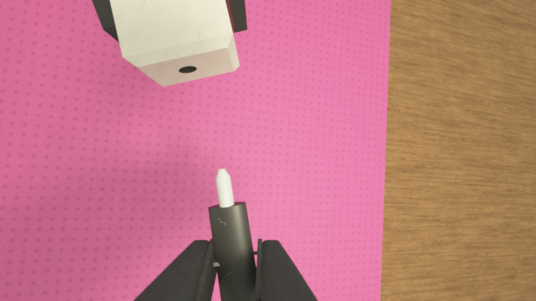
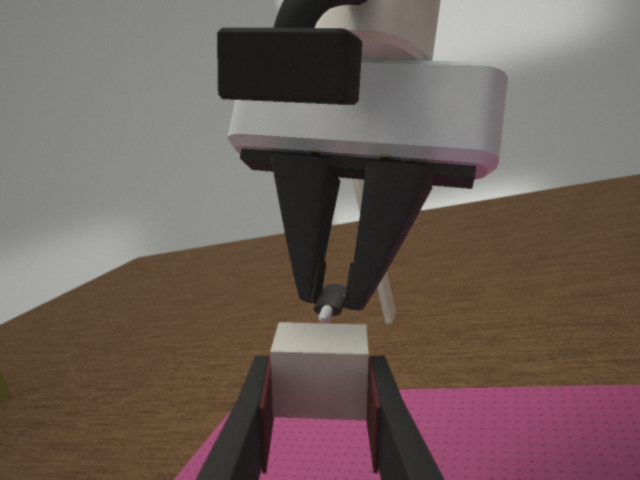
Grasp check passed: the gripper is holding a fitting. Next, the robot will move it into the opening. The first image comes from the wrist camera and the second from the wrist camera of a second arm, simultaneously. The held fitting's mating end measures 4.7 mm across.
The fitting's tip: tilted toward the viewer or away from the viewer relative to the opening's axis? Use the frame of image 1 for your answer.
toward

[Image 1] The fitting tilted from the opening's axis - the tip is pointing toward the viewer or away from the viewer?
toward

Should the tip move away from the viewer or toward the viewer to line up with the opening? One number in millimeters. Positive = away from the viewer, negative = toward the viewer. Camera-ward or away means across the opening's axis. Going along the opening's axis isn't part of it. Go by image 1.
-4.1

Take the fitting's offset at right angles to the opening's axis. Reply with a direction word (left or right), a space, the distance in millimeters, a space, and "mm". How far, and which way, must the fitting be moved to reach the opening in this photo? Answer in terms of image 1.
left 3.2 mm

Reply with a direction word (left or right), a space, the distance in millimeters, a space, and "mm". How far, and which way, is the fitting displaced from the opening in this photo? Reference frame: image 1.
right 3.2 mm

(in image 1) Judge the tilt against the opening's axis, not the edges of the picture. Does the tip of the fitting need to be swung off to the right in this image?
No.
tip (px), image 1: [221, 168]
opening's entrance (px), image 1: [187, 69]
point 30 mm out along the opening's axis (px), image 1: [210, 166]
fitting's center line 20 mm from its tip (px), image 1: [230, 229]
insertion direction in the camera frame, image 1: [-0.23, -0.97, 0.03]
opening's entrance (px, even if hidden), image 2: [326, 350]
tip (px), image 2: [323, 320]
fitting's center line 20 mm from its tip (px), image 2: [329, 304]
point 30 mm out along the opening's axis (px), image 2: [329, 311]
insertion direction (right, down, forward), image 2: [-0.06, 0.30, -0.95]
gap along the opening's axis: 31.6 mm
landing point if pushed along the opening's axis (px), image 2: [318, 361]
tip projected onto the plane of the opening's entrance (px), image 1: [199, 73]
